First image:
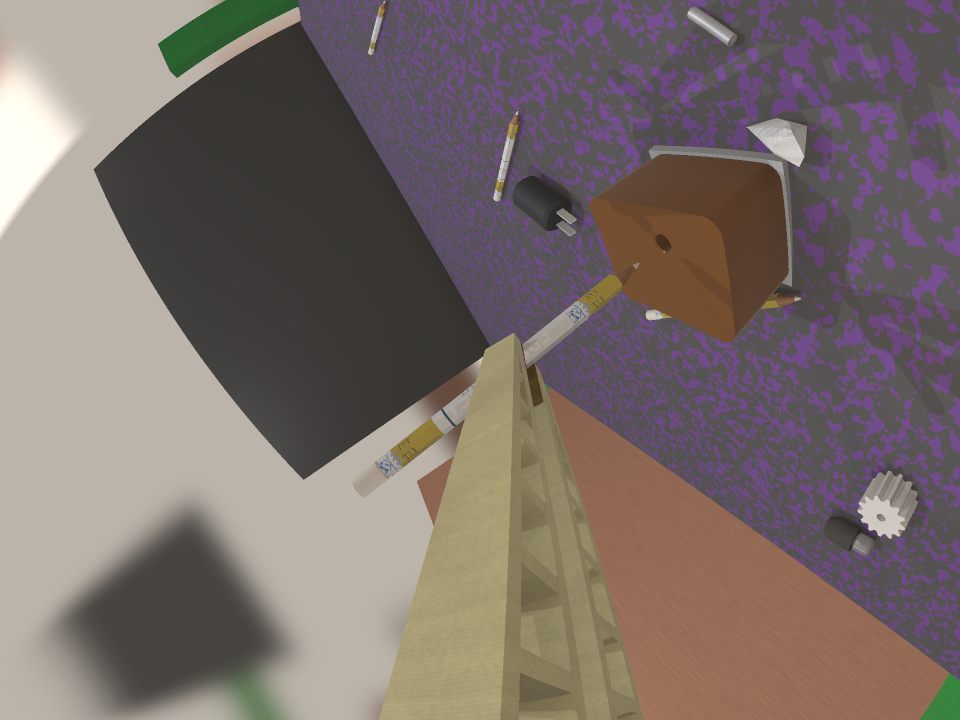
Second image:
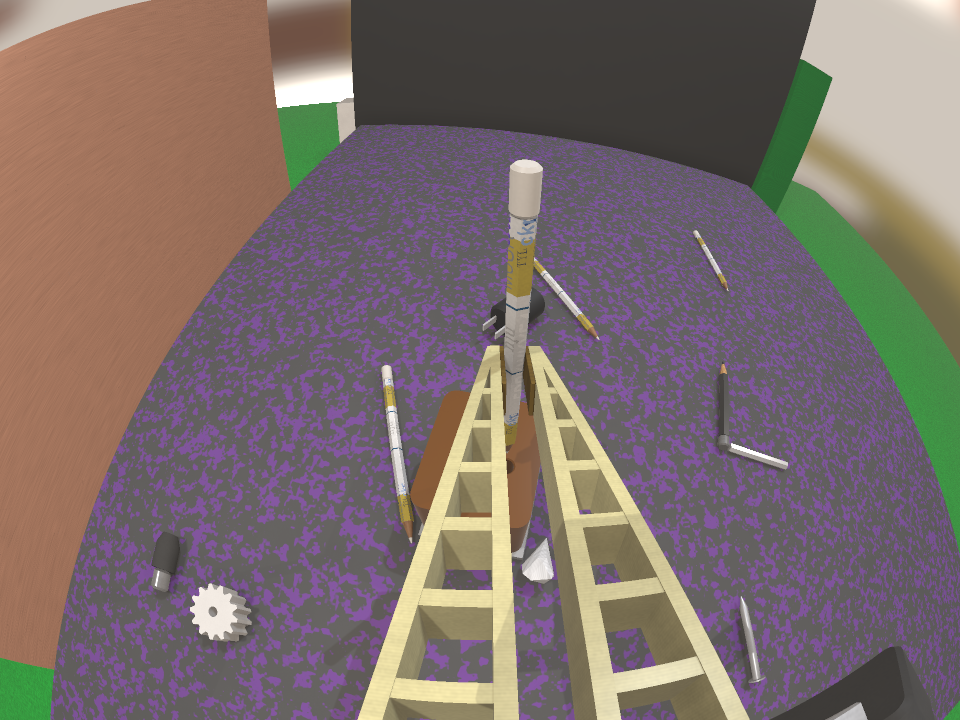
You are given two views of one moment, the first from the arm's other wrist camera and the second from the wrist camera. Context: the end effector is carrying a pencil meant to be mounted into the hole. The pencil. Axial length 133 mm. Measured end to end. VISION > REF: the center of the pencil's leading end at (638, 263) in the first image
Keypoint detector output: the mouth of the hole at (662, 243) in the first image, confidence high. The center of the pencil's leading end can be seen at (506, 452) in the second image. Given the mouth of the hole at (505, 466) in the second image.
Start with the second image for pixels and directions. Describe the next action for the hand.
It's lined up and straight, so slide it straight in.
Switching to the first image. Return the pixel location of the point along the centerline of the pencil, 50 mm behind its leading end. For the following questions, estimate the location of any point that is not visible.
(541, 342)
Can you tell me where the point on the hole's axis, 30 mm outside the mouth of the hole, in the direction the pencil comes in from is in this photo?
(612, 284)
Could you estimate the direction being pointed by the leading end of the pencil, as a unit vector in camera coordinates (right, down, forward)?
[0.78, -0.62, 0.09]
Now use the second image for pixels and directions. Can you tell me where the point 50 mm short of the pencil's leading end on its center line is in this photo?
(512, 387)
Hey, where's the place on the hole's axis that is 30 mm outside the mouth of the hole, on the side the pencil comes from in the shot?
(508, 436)
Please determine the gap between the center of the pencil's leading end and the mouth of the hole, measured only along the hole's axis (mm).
15 mm
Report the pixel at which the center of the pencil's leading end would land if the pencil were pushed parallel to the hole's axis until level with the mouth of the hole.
(505, 466)
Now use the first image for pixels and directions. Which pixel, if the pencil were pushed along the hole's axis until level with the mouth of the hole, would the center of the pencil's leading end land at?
(662, 243)
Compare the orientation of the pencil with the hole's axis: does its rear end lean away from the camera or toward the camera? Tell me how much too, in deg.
0°
